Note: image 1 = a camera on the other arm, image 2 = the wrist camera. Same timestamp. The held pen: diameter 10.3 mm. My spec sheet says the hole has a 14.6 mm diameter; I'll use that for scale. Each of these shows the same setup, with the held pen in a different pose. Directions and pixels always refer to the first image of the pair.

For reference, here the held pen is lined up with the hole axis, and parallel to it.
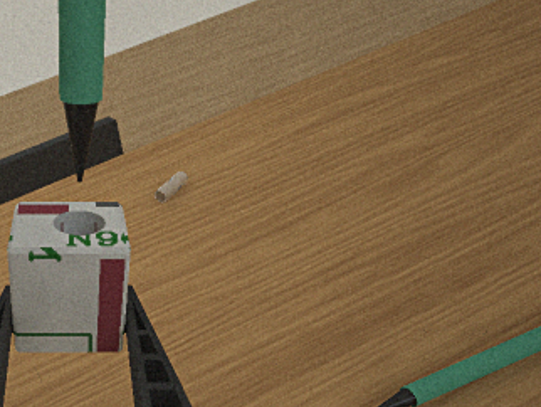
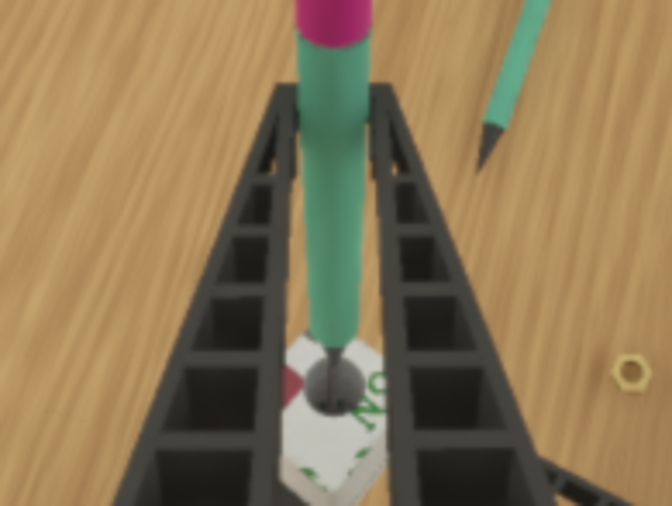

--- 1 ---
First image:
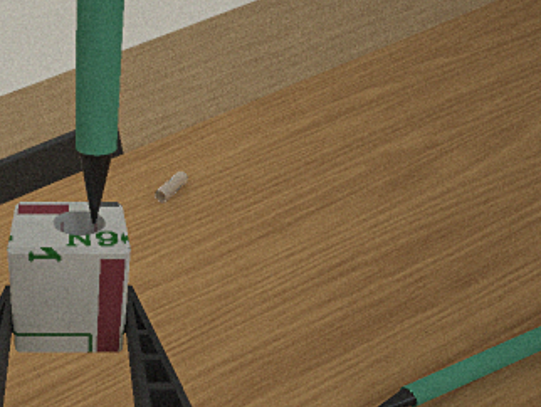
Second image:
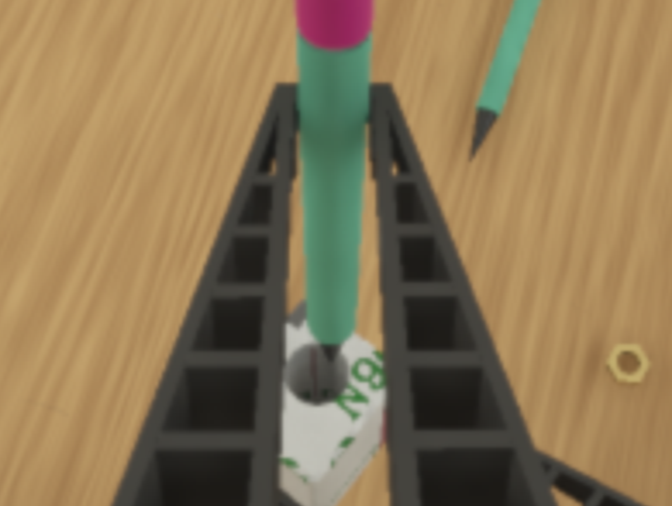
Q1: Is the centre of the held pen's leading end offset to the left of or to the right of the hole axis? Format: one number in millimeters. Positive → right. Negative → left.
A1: 4.1
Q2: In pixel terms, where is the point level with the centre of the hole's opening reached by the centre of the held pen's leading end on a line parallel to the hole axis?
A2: (93, 223)

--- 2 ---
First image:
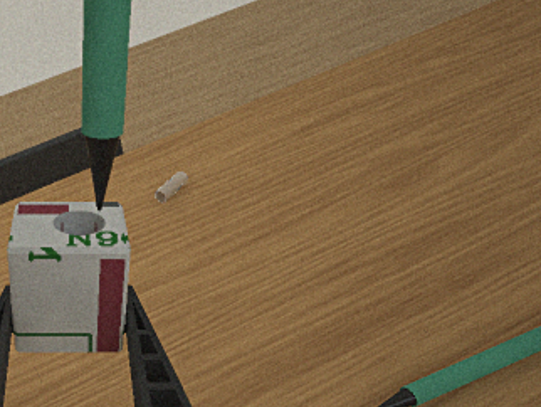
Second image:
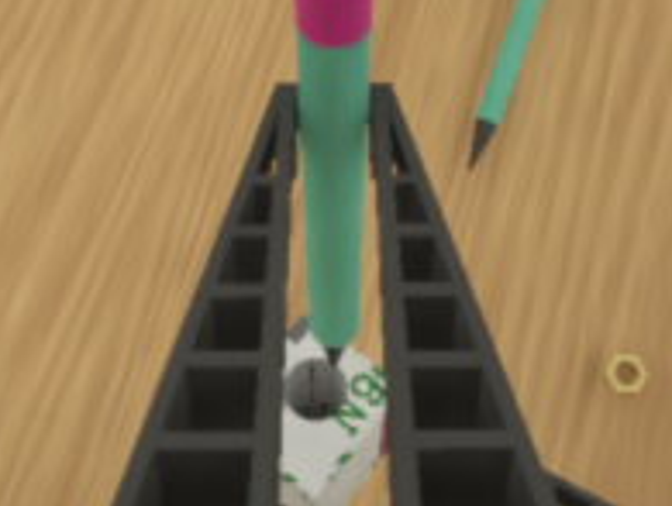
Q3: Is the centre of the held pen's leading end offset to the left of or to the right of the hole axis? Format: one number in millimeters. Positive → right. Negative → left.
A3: 5.4
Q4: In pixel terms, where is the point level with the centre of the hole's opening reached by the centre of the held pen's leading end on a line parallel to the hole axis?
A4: (98, 223)

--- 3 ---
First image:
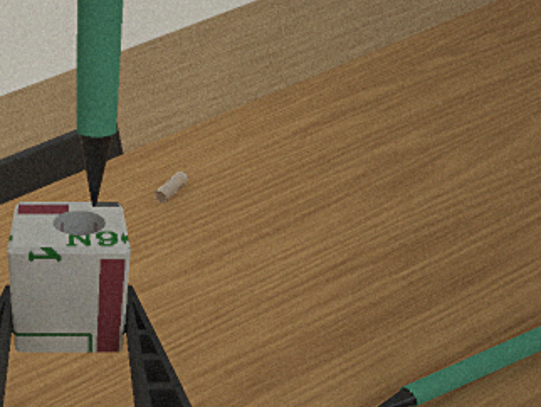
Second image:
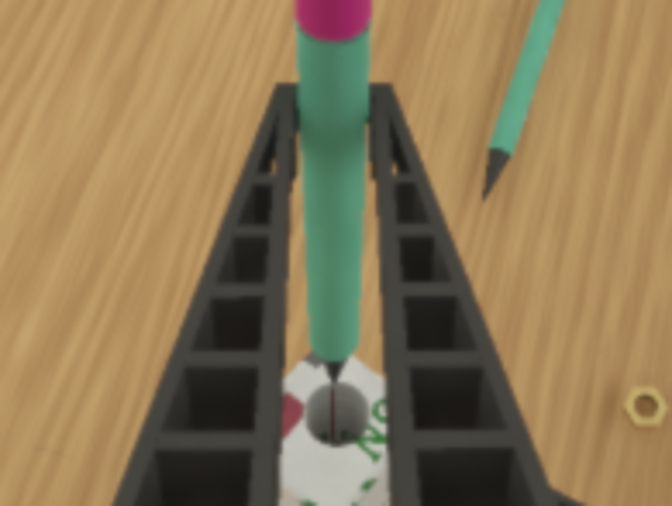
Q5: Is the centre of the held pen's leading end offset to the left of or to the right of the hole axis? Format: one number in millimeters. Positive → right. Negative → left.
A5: 4.0
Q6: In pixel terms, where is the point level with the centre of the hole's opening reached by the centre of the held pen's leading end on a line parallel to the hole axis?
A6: (93, 215)

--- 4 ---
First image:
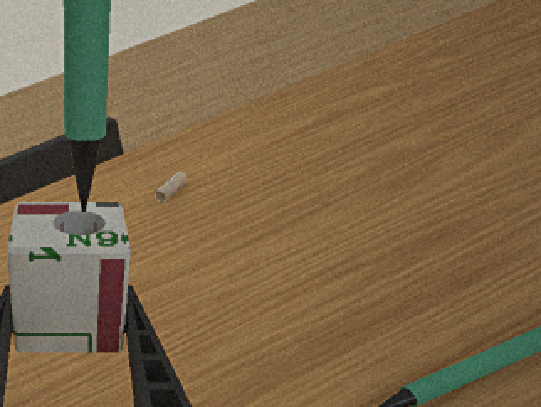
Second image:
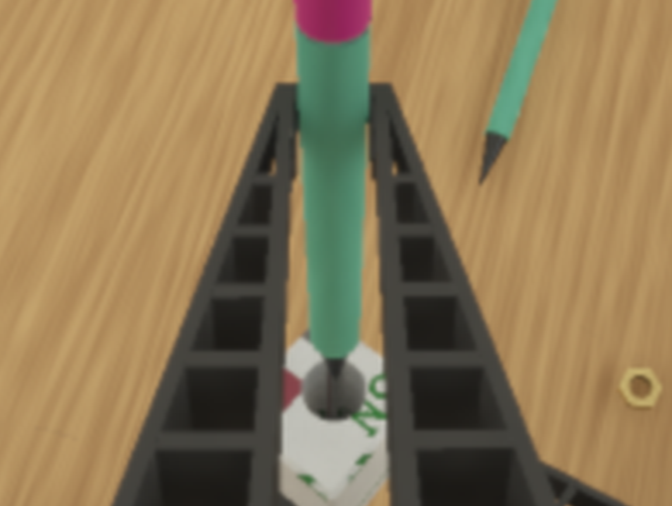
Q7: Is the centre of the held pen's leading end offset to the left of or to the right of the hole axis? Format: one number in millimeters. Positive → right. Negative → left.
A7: 1.2
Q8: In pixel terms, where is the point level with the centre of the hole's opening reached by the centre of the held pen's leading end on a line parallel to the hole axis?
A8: (83, 221)

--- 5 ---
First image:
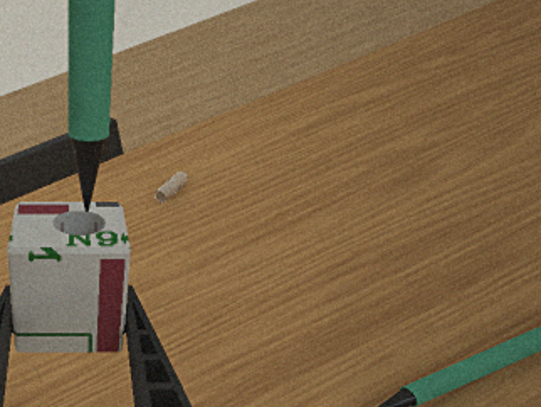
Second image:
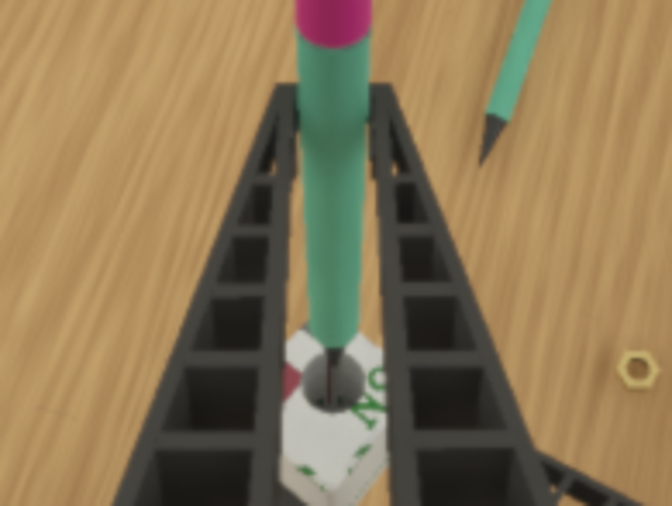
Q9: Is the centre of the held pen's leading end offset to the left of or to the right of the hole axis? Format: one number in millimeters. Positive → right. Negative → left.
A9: 2.0
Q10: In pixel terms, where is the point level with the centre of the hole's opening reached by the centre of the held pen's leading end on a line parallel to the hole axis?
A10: (86, 220)
